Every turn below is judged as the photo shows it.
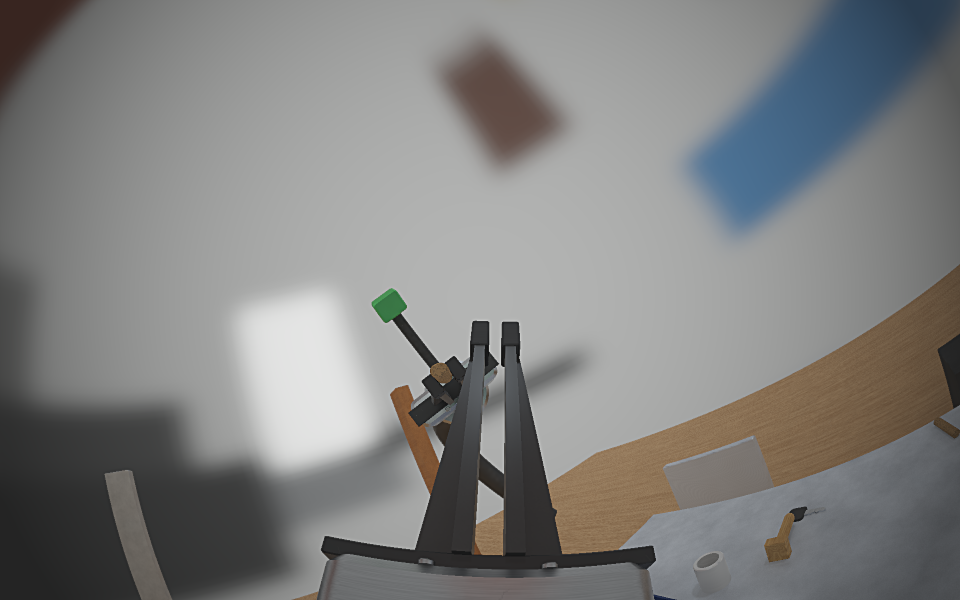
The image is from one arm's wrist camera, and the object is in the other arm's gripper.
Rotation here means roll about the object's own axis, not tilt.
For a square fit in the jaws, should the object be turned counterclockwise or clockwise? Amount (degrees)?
16 degrees counterclockwise
